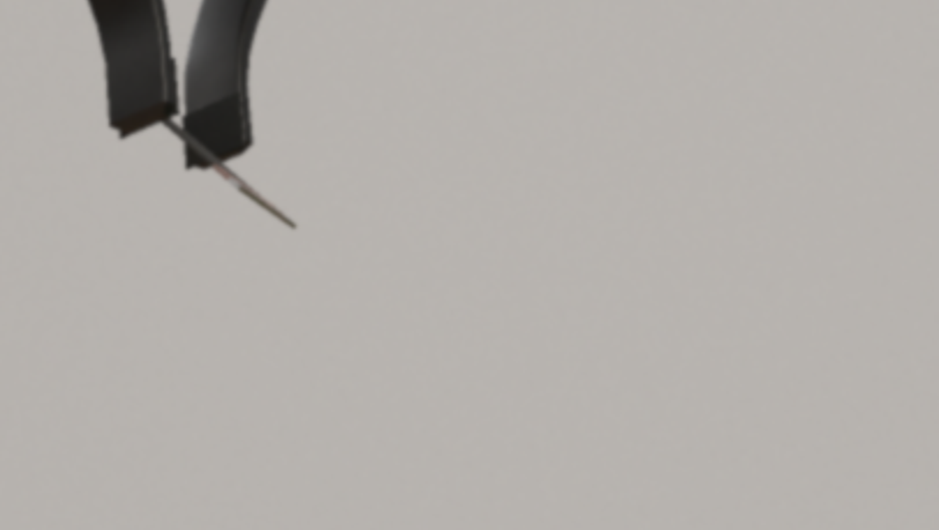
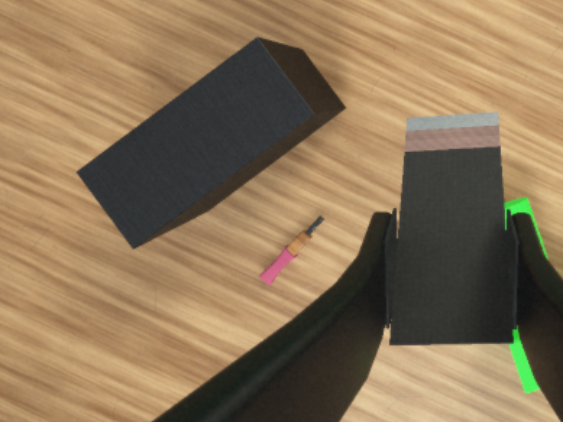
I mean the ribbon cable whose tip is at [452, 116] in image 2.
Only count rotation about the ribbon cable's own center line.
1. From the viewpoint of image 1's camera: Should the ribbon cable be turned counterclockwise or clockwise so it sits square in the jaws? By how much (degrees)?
counterclockwise, 7°

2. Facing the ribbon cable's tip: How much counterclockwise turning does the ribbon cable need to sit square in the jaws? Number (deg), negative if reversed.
+7

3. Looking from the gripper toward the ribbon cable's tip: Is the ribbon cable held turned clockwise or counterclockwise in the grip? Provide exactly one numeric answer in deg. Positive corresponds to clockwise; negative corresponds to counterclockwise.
-7

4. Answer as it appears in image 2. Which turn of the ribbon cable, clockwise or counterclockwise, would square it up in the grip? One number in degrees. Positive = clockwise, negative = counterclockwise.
+7
